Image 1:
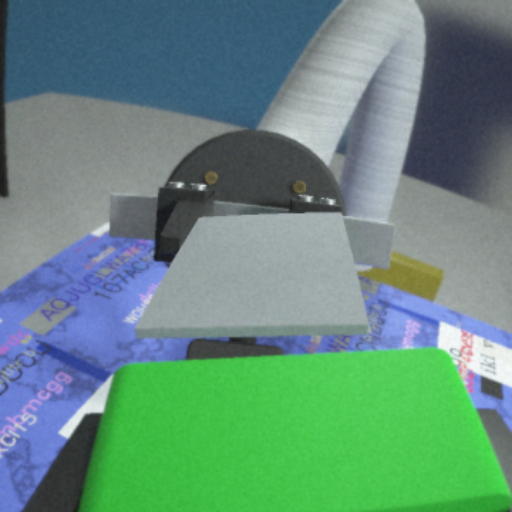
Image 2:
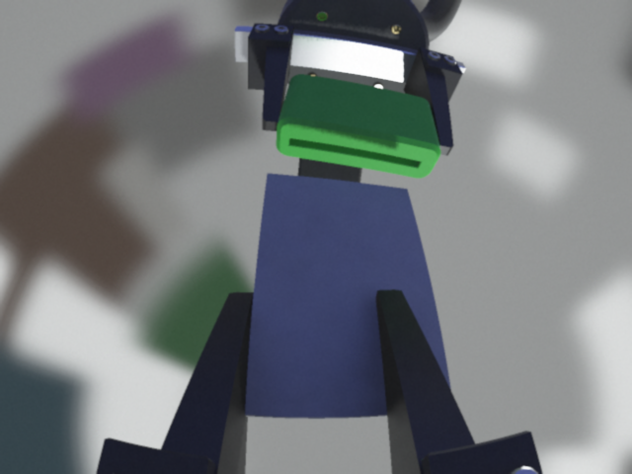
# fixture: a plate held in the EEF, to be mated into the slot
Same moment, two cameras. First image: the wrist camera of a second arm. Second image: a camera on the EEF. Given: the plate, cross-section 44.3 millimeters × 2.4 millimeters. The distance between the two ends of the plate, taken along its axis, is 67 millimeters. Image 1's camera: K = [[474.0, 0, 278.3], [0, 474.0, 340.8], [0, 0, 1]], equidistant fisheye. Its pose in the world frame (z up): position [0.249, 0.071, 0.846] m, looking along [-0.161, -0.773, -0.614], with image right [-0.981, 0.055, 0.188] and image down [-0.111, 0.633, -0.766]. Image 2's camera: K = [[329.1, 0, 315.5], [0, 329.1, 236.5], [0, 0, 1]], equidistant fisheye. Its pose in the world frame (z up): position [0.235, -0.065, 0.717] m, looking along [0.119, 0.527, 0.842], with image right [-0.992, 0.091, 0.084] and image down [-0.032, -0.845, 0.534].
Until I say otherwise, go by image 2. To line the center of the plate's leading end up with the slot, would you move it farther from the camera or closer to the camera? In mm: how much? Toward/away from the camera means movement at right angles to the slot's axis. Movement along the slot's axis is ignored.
closer, 0.1 mm
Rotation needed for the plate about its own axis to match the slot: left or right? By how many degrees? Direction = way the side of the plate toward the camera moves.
left, 1°
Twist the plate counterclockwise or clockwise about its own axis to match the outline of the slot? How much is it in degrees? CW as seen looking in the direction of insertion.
counterclockwise, 1°
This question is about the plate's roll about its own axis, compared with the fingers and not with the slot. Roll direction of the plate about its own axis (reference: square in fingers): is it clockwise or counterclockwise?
clockwise
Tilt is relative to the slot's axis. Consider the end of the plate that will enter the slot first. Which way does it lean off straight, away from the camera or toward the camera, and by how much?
Away from the camera, 6°
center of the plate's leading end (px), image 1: (248, 332)
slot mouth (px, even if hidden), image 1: (279, 387)
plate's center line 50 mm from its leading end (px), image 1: (266, 236)
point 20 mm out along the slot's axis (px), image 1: (274, 314)
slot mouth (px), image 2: (356, 152)
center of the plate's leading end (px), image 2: (339, 182)
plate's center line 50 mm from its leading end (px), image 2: (352, 341)
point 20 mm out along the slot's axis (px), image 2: (355, 199)
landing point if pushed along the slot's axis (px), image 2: (341, 152)
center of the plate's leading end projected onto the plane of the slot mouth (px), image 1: (249, 384)
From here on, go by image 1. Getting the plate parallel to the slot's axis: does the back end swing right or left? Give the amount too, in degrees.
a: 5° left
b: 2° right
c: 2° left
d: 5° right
a
